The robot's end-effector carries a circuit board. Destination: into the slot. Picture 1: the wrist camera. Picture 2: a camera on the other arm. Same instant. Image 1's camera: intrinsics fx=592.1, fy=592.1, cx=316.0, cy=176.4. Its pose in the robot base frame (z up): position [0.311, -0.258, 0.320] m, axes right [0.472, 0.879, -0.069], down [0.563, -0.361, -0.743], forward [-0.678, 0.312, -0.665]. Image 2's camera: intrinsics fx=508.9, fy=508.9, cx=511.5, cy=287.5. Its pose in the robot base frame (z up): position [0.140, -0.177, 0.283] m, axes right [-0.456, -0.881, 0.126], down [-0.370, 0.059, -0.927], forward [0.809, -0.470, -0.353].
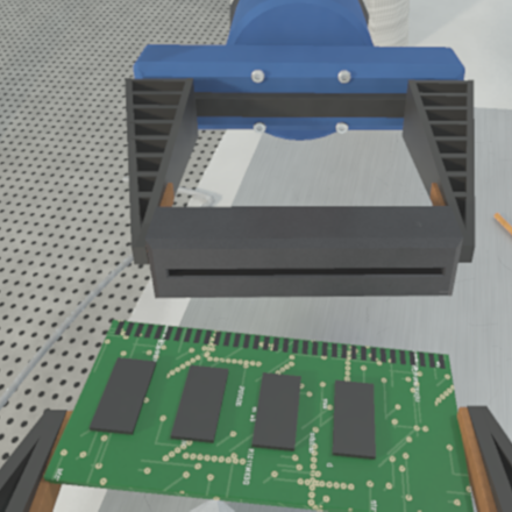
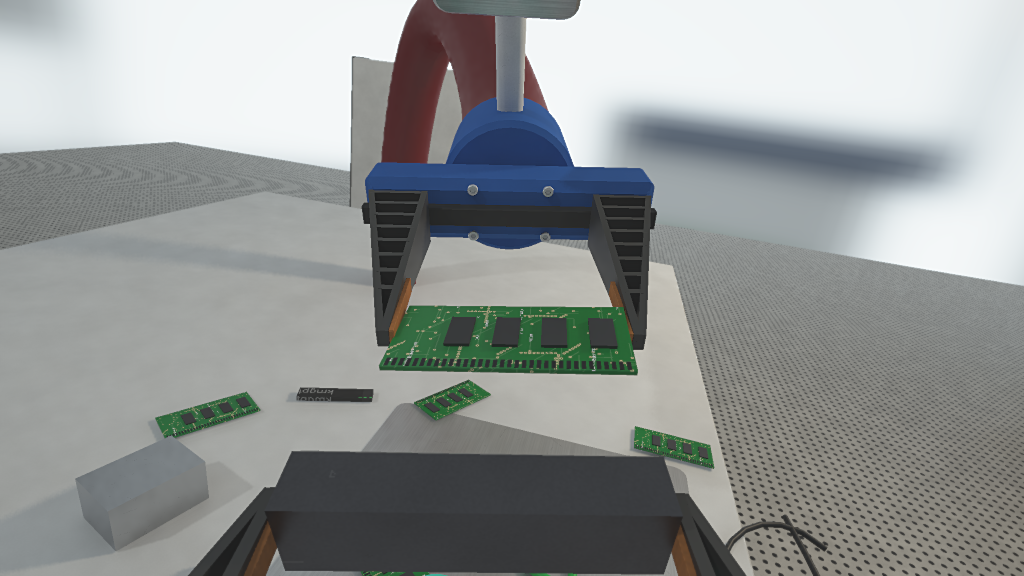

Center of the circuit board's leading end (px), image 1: (281, 338)
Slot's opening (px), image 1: (307, 273)
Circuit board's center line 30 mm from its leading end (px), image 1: (262, 481)
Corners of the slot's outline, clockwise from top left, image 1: (170, 270), (441, 268), (440, 275), (171, 277)
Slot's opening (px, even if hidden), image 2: (477, 477)
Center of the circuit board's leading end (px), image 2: (505, 370)
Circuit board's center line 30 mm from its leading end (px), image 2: (513, 313)
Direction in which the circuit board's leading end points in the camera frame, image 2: [-0.08, 0.47, -0.88]
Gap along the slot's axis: 29 mm
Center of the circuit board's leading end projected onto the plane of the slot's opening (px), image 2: (505, 456)
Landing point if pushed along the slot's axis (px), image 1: (283, 251)
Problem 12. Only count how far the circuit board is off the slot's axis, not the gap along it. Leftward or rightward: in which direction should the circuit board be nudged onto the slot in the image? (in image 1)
Rightward
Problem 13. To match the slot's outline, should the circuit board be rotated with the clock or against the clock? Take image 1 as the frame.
against
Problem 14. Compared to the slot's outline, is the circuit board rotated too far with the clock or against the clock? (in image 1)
with
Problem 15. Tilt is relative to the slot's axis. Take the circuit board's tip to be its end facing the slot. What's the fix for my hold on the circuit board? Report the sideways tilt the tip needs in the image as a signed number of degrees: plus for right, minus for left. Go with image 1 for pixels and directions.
-5°
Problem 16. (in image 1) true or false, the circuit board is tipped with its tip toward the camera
true
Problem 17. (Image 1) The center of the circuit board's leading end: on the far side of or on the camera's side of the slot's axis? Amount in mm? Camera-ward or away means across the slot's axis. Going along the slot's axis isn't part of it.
Camera's side, 7 mm
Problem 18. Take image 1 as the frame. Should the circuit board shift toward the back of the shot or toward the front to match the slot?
Toward the back
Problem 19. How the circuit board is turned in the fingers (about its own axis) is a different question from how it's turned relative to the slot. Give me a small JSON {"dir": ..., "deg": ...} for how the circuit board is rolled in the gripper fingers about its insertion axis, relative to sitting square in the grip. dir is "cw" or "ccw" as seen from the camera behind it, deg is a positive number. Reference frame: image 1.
{"dir": "cw", "deg": 3}
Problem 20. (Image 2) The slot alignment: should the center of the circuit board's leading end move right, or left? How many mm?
Left, 6 mm
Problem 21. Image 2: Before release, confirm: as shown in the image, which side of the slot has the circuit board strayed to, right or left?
Right
